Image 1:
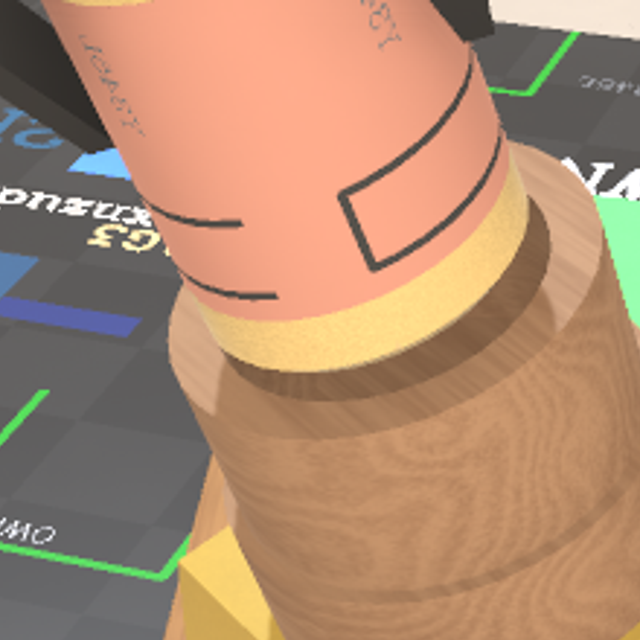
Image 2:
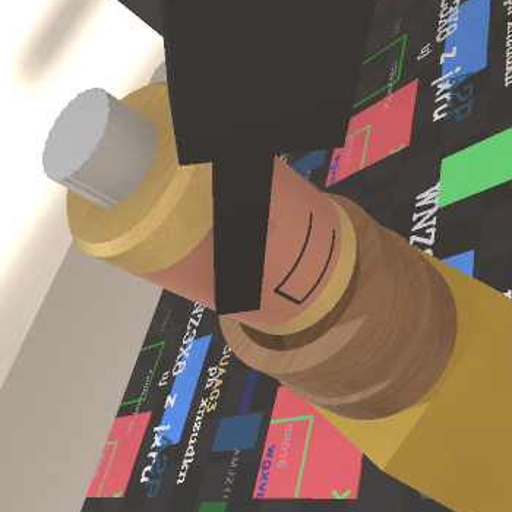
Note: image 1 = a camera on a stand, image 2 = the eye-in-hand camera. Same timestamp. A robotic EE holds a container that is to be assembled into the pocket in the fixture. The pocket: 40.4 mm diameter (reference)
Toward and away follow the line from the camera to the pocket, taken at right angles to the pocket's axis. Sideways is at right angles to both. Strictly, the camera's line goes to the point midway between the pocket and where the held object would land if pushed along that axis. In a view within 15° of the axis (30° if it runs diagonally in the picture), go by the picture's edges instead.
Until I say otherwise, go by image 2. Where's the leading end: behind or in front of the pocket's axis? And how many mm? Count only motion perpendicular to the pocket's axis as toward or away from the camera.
in front, 2.0 mm
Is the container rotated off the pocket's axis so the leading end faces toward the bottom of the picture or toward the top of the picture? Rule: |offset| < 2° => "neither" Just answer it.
up
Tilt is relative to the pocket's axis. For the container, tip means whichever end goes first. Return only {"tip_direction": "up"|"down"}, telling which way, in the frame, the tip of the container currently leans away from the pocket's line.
{"tip_direction": "up"}
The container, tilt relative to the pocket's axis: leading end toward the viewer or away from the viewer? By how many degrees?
away, 1°
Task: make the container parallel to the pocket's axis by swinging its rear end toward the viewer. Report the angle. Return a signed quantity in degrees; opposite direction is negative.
-1
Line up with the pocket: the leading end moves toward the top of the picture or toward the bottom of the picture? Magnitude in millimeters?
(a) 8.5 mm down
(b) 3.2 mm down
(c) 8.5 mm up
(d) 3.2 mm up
b
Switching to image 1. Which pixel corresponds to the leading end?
(369, 267)
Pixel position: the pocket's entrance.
(381, 280)
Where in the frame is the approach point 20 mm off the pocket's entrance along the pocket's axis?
(327, 139)
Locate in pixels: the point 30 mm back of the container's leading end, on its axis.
(271, 43)
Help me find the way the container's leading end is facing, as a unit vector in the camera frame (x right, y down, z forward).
[0.31, 0.63, 0.71]
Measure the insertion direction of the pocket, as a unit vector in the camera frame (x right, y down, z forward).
[0.27, 0.62, 0.74]
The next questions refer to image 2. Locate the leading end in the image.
(294, 264)
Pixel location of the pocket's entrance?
(293, 278)
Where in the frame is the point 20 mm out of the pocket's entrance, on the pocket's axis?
(248, 248)
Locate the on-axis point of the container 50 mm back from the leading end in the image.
(160, 184)
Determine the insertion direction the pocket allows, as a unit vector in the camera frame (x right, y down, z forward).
[0.63, 0.41, 0.66]
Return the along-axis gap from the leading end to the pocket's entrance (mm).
5.0 mm
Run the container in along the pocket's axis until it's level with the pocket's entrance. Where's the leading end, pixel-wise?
(304, 272)
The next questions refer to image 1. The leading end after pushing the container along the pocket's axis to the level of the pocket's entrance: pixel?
(382, 300)
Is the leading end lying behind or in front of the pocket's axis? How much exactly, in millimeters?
in front, 3.7 mm
